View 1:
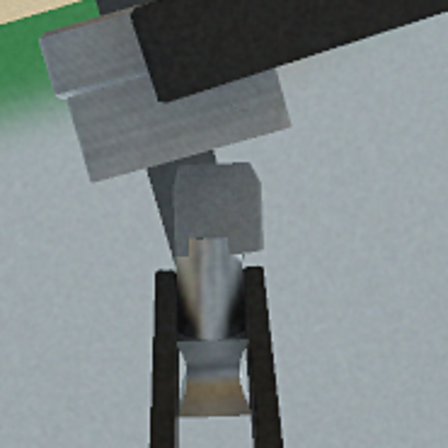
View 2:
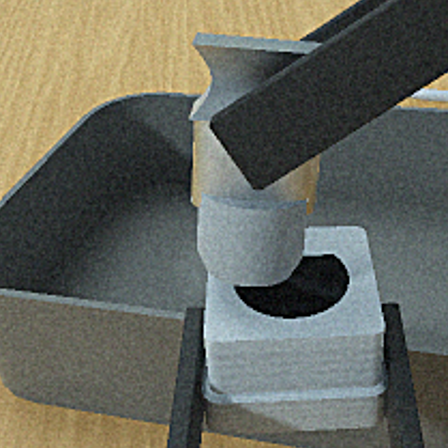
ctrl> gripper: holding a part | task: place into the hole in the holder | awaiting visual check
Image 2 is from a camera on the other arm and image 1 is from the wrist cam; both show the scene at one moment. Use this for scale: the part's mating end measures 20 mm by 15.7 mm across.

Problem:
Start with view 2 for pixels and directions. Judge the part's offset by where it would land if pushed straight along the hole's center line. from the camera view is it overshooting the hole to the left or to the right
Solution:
to the left

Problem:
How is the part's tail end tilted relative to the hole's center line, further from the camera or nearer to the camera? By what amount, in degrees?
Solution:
Further, 13°

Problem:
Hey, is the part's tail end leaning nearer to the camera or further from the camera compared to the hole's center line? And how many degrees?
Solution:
Further, 13°

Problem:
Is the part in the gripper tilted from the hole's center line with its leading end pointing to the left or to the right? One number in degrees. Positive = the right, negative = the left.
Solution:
-6

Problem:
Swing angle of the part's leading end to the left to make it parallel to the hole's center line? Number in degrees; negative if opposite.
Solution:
-6

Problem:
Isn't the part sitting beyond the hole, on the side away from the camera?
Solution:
No

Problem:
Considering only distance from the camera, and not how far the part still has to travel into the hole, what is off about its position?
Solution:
It is too close to the camera
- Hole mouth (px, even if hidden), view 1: (191, 146)
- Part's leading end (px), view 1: (205, 164)
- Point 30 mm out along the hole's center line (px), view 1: (238, 312)
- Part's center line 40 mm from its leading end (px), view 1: (214, 386)
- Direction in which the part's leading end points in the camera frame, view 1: [-0.04, -1.00, 0.04]
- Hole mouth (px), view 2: (291, 278)
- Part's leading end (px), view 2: (249, 267)
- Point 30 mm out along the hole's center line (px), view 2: (288, 144)
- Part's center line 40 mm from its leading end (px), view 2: (264, 55)
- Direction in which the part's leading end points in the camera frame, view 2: [-0.09, 0.93, 0.35]
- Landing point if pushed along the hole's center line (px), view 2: (250, 284)
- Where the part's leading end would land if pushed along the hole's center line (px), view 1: (198, 141)
